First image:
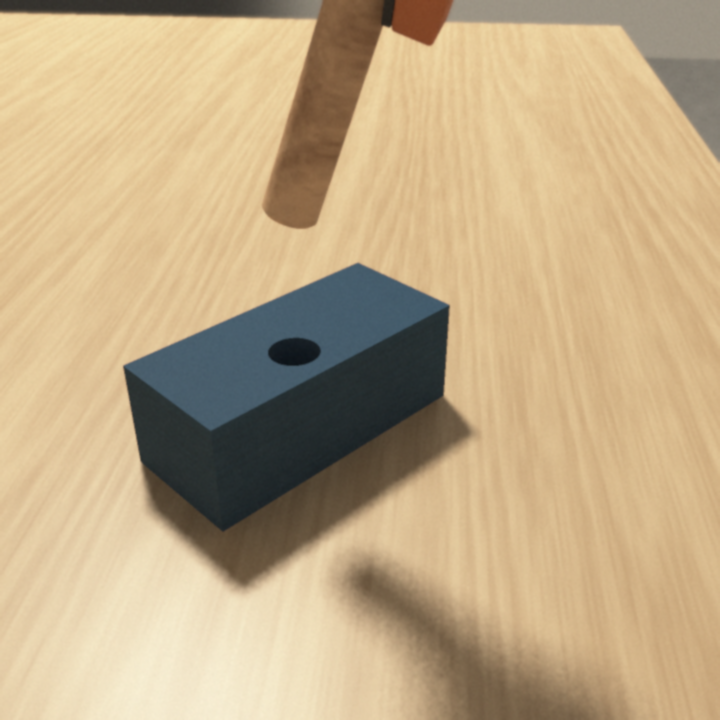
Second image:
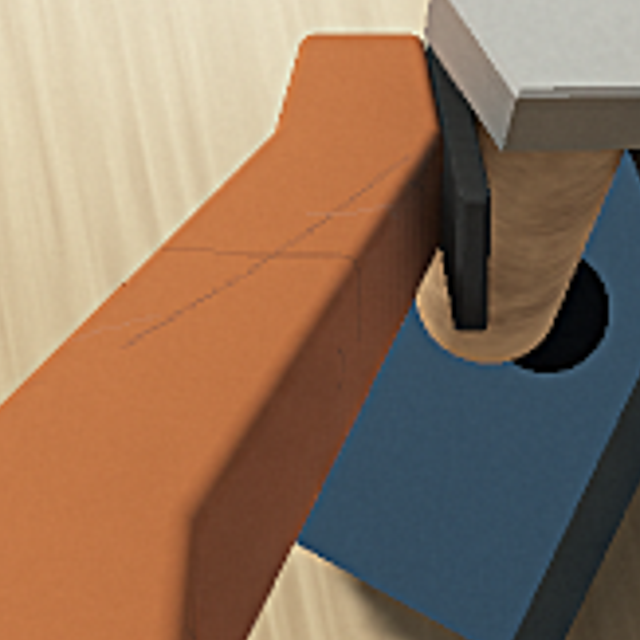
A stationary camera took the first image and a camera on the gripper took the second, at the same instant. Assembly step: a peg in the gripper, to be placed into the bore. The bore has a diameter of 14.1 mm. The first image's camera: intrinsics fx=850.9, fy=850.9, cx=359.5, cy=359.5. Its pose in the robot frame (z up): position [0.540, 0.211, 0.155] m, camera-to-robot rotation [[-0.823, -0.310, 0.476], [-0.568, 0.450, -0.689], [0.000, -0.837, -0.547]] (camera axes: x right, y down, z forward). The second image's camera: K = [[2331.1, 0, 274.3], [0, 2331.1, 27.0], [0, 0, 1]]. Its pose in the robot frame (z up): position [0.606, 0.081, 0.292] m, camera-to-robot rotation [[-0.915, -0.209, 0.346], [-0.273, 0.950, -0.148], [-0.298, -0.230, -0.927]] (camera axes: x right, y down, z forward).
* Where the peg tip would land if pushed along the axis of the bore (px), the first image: (295, 359)
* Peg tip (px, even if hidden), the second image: (486, 296)

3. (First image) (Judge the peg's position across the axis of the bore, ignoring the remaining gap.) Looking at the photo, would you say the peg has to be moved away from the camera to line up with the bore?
Yes

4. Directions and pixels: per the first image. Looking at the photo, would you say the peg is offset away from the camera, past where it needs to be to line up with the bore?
No
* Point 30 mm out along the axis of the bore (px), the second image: (490, 275)
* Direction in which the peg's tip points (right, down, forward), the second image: [0.00, 0.38, 0.92]
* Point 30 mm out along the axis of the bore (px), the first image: (289, 249)
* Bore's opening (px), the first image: (294, 351)

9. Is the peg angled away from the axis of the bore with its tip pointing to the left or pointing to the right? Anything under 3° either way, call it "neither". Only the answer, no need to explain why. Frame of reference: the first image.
Left

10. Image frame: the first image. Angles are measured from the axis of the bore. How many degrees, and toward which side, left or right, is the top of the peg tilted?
19 degrees, right
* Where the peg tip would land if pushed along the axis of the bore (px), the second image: (562, 340)
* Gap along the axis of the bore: 40.1 mm
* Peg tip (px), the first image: (288, 217)
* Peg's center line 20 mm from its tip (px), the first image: (313, 138)
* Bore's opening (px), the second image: (547, 310)

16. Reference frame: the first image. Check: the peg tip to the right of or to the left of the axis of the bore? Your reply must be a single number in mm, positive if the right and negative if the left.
+0.2
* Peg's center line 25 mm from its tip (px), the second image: (510, 217)

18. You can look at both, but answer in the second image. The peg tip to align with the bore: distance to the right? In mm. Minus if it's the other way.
-1.6

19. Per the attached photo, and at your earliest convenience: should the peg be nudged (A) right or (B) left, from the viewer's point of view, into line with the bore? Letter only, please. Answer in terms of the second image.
B
